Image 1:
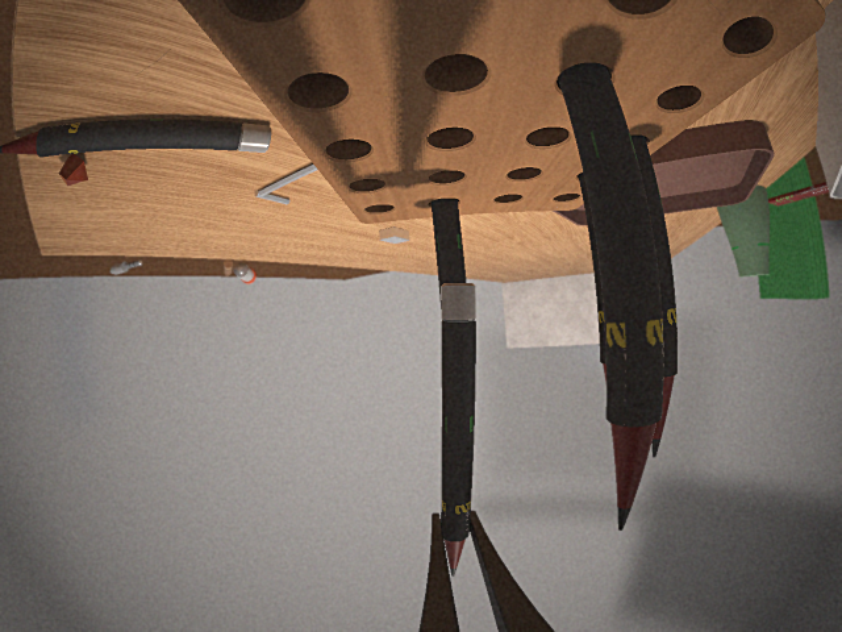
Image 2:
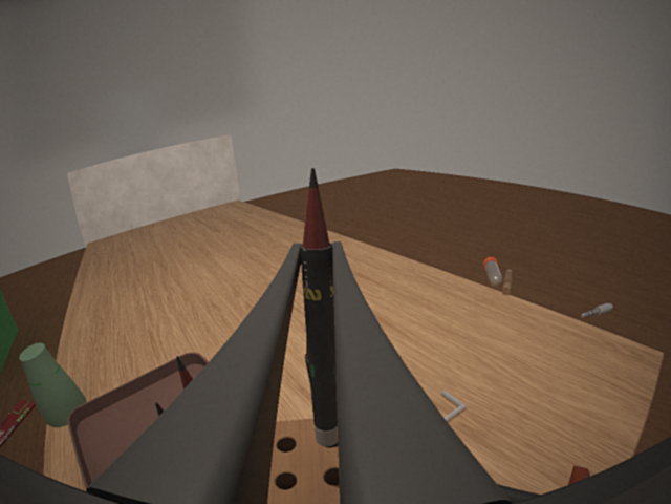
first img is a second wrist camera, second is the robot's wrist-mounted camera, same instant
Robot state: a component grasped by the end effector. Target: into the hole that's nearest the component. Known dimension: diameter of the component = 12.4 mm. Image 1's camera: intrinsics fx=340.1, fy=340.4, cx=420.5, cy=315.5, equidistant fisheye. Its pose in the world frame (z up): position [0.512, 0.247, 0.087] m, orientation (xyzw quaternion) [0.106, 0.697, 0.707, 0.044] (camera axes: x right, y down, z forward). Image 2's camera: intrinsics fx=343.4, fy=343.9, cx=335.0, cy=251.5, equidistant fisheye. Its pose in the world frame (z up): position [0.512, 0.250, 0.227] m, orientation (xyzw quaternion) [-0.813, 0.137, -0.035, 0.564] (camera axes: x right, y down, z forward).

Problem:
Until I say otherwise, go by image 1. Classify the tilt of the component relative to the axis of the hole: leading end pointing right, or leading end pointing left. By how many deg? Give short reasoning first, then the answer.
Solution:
Leading end at [458, 283]
50 mm back along its center line: [458, 418]
If it were straight, that would be at [469, 420]
The difference has a component of 10.9 px left
At about 2.7 px/mm, that's 10.9 / 2.7 = 4.0 mm
Its tail end leans asin(4.0 / 50) = 5° that way, so its leading end points right
Answer: right, 5°
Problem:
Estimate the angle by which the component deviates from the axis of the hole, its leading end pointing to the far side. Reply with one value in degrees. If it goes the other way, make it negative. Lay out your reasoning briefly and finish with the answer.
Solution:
If it were straight, the component would be seen about 85° from end-on
It's seen about 88° from end-on
Its tail end leans 88 - 85 = 3° to the far side, so its leading end points to the near side
Answer: -3
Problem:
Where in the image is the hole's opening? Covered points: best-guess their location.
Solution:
[447, 178]
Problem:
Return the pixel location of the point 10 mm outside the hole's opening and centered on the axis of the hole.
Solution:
[449, 203]
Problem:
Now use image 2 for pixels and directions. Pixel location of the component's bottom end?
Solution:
[327, 439]
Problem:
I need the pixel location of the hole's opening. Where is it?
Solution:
[334, 476]
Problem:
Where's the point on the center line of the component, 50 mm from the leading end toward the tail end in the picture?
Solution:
[322, 365]
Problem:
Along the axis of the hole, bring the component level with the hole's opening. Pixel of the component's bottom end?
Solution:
[334, 476]
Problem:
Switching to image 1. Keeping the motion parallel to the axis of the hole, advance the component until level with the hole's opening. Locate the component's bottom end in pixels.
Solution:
[446, 177]
